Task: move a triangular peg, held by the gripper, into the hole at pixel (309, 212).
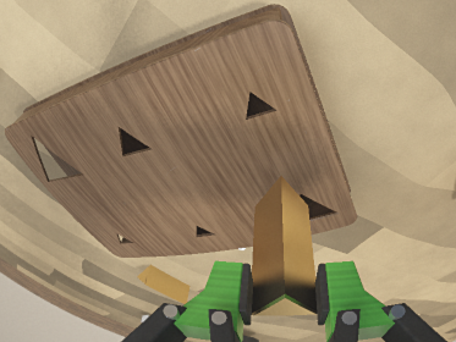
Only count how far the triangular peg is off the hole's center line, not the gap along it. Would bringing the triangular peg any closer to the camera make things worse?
Yes
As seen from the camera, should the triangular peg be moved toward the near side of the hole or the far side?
far
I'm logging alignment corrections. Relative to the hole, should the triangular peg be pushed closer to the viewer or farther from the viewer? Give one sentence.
It should be pushed farther from the viewer.
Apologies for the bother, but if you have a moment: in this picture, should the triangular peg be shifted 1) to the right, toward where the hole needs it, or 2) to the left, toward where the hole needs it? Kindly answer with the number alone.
1
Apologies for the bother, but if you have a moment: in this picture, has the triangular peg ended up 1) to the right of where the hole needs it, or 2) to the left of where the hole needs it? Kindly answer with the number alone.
2
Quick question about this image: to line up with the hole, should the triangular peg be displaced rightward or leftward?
It should be displaced rightward.
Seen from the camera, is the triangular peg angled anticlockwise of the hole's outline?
No
